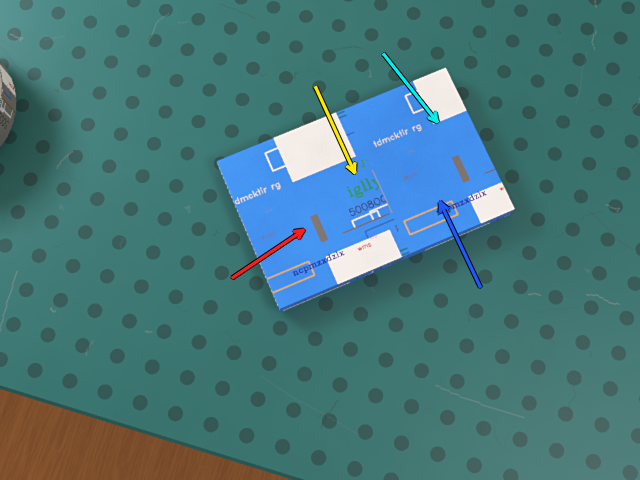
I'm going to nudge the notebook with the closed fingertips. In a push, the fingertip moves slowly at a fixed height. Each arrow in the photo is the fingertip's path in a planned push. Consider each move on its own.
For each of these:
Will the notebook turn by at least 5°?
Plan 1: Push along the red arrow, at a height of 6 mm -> No
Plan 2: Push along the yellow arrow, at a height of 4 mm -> No
